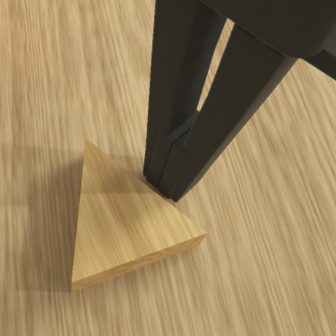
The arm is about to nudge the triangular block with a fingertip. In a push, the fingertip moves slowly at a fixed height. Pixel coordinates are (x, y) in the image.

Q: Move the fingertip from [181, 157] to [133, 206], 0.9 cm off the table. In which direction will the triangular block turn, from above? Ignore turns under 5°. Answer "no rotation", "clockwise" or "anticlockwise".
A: no rotation
